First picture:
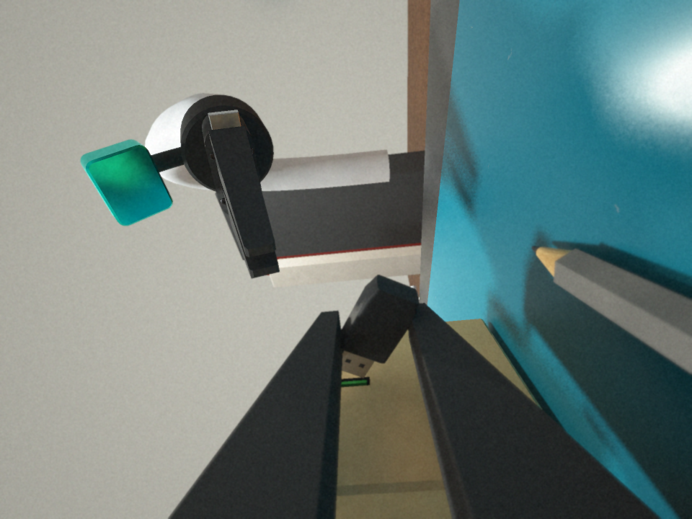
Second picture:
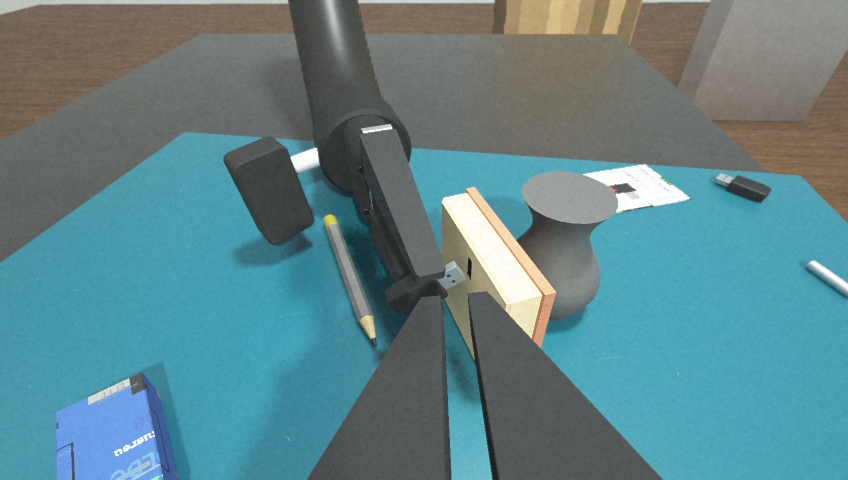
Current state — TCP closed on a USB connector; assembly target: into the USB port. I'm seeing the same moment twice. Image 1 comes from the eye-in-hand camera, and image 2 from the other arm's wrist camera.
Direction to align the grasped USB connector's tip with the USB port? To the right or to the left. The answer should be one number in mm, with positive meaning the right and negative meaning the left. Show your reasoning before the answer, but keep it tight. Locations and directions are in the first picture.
Tip at (348, 368), USB port at (353, 382)
Gap along the axis ≈ 5.5 mm
Pushed straight in, it lands at (350, 381)
Its miss has a component of 2.8 px to the left
Scale that way ≈ 2.69 px/mm
Offset = 2.8 / 2.69 = 1.0 mm
Answer: 1.0

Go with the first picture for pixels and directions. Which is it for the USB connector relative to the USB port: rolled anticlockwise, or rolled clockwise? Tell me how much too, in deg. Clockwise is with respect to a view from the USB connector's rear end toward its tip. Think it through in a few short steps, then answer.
Across its tip, its midline runs from (333, 363) to (363, 373)
Matched to the USB port, that would run from (333, 363) to (363, 373)
So it's rolled about 0°
Answer: 0 degrees

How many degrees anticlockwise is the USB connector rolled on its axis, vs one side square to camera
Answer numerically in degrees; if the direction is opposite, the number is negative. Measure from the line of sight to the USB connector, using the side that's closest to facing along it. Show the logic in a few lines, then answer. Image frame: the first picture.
Across its tip, its midline runs from (333, 363) to (363, 373)
Square to the camera, that would run from (335, 359) to (362, 378)
So it's rolled about 21° anticlockwise
Answer: 21

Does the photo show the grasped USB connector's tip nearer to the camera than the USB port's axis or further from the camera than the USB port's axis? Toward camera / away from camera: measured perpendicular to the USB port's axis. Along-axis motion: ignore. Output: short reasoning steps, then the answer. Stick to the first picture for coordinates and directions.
The first picture: tip at (348, 368), USB port at (353, 382)
The second picture: tip at (460, 270), USB port at (469, 268)
Let g be the gap along the axis, d the offset away from the first picture's camera, and s the offset to the right in the first picture
s ≈ -1.0 mm
In the first picture it looks 4.8 mm out along the axis: 0.78 g + 0.63 d = 4.8
In the second picture it looks 4.8 mm out along the axis: 0.95 g - 0.24 d + 0.21 s = 4.8
Solving: g = 5.5 mm, d = 0.8 mm
Answer: Further

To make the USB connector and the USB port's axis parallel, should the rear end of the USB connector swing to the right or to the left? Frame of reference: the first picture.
Left

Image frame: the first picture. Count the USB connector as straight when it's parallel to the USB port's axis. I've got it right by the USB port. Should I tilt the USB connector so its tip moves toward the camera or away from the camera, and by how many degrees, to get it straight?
Tip toward the camera, 14°
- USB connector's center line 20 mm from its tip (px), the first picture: (371, 331)
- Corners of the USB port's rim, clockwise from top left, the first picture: (337, 379), (369, 376), (370, 385), (336, 387)
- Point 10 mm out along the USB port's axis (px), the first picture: (350, 359)
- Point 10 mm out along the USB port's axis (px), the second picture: (450, 272)
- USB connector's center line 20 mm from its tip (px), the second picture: (425, 287)
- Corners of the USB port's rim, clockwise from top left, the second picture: (468, 256), (472, 262), (470, 280), (467, 273)
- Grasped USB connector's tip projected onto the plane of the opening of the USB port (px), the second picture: (470, 267)
